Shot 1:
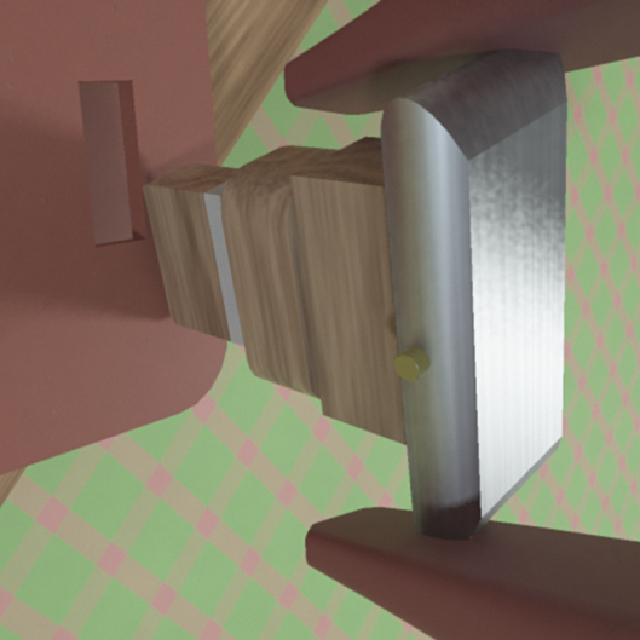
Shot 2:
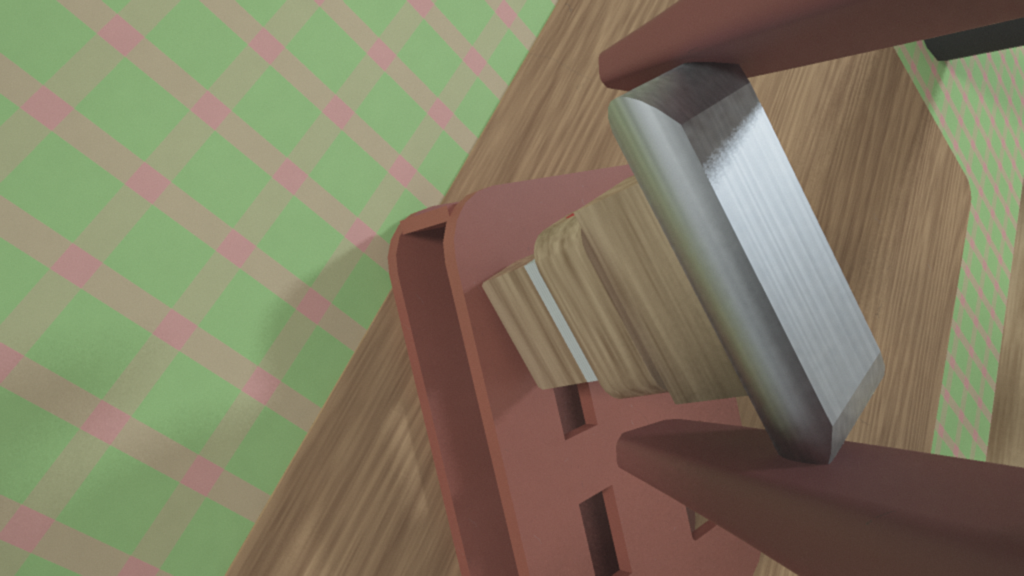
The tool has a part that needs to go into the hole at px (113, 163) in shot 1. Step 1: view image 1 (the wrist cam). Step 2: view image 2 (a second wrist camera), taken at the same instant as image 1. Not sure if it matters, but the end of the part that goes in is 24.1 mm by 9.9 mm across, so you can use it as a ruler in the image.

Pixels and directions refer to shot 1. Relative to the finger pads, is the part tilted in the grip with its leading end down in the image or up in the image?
up
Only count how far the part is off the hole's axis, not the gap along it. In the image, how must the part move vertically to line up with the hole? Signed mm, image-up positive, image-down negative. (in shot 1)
+12.6 mm
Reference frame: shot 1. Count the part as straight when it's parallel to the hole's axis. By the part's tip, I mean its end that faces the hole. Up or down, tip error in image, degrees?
Up 7°
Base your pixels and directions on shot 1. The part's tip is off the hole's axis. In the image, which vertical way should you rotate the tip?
Down
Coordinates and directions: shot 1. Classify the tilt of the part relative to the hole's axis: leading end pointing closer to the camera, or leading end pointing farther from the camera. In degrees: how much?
closer, 1°
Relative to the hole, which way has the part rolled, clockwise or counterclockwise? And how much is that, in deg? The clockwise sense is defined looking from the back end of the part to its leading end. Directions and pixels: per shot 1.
counterclockwise, 15°
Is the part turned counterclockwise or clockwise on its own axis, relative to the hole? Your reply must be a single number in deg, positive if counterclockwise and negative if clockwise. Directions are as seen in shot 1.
15
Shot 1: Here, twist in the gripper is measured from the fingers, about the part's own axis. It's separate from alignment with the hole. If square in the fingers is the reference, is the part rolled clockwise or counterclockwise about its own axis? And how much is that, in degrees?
counterclockwise, 23°
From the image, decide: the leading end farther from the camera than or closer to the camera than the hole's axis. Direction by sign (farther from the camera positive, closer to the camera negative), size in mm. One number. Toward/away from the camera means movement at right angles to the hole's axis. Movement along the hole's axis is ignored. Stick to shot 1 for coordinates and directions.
11.3
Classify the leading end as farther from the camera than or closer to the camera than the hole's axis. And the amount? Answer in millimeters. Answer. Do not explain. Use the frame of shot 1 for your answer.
farther, 11.3 mm
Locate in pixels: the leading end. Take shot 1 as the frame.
(178, 244)
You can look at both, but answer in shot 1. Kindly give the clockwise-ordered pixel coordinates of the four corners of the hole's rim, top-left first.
(78, 81), (132, 80), (146, 239), (95, 247)
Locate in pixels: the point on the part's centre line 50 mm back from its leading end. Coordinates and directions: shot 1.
(454, 305)
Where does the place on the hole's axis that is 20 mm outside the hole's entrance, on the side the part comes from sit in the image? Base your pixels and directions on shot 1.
(203, 156)
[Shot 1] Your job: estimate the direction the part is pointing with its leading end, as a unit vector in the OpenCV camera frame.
[-0.67, -0.23, 0.71]
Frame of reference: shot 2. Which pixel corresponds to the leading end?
(525, 325)
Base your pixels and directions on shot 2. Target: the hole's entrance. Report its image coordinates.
(569, 377)
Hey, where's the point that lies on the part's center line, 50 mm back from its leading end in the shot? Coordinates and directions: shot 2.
(736, 264)
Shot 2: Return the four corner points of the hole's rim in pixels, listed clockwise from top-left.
(539, 327), (573, 315), (597, 424), (565, 440)
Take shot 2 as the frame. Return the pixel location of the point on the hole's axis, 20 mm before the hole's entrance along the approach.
(642, 376)
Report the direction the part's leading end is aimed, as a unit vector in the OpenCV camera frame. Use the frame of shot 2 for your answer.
[-0.60, 0.22, 0.77]
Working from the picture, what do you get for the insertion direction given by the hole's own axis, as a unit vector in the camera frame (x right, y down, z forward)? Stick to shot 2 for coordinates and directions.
[-0.63, 0.10, 0.77]
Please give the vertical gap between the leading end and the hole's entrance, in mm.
1.9 mm
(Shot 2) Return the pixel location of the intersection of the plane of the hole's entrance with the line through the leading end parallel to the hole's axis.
(519, 326)
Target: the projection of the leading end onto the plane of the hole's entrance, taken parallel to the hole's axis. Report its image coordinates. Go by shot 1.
(171, 243)
